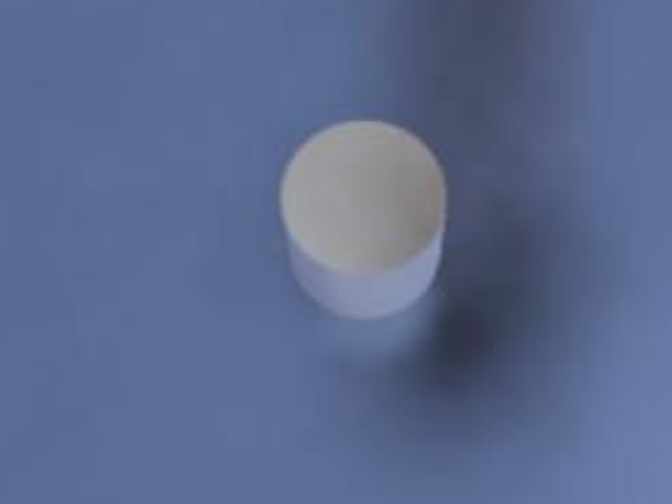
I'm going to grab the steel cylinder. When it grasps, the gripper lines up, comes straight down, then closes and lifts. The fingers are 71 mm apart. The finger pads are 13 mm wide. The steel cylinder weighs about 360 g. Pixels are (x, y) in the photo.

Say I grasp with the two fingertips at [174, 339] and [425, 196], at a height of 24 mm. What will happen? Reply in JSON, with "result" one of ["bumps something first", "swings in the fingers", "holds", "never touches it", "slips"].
{"result": "bumps something first"}
